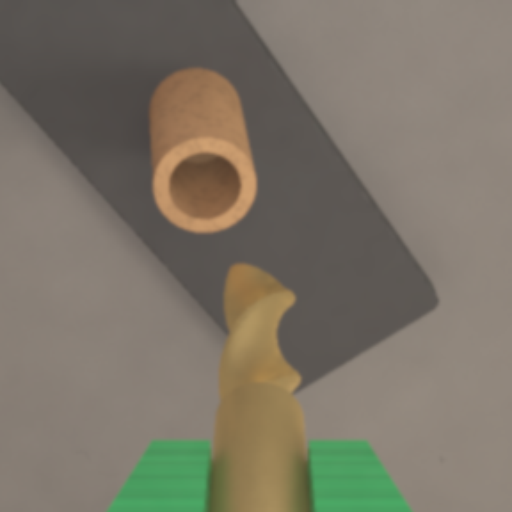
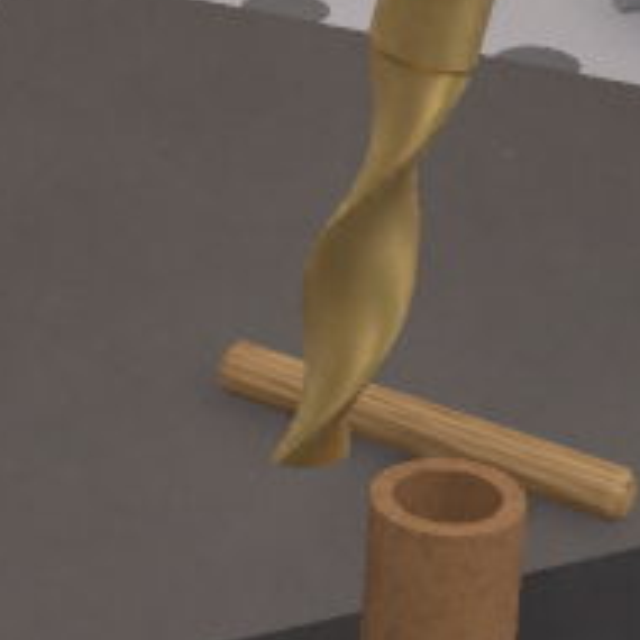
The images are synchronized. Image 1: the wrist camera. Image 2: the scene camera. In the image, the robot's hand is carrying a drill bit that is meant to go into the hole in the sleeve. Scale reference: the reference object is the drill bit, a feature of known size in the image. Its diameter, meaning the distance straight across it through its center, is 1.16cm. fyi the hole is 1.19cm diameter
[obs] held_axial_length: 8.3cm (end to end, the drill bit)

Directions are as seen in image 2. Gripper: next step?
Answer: Tilt the drill bit's tail end 11° to the left and 5° toward the viewer, pivoting on its leading end. Move the drill bit 14.7 mm to the right and 7.3 mm away from the viewer. Then slide it straight in.

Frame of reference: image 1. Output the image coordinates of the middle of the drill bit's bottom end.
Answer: [259, 286]

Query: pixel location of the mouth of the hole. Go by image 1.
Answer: [205, 186]

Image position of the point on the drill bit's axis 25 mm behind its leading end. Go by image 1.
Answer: [259, 349]

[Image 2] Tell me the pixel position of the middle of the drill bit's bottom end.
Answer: [310, 453]

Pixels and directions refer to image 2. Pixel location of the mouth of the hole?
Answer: [448, 496]

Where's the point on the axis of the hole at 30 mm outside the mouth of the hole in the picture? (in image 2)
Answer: [466, 245]

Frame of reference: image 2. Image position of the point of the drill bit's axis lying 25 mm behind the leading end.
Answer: [369, 239]

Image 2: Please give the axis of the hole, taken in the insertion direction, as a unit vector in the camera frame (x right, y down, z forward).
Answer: [-0.04, 0.92, 0.40]

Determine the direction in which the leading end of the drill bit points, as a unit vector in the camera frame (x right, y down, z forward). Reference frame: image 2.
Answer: [-0.23, 0.92, 0.32]

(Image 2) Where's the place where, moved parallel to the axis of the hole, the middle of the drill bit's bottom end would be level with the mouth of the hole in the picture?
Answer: [306, 520]

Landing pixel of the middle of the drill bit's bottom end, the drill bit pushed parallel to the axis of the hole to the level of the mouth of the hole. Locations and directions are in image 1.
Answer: [254, 261]
